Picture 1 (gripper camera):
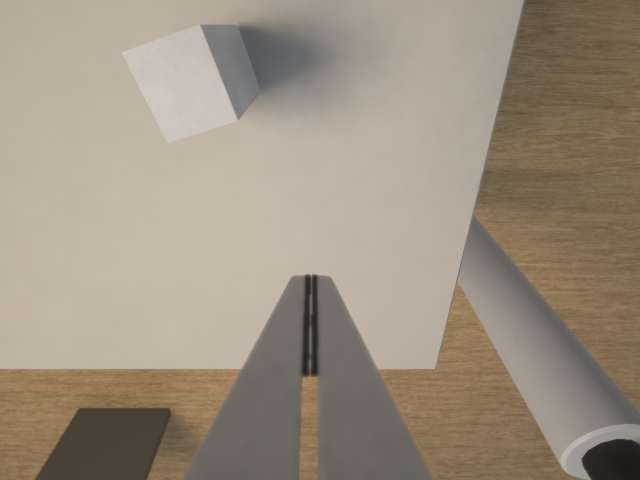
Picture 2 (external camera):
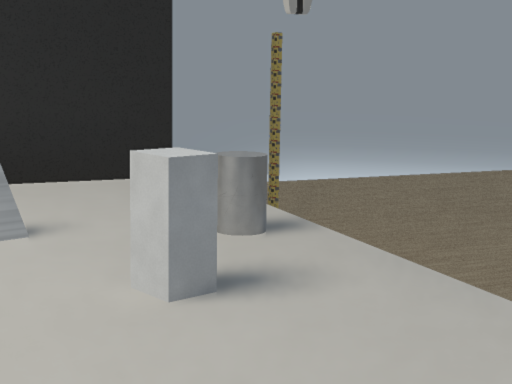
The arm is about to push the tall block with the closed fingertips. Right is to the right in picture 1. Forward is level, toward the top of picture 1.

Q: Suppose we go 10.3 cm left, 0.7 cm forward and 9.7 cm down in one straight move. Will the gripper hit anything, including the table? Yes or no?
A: No
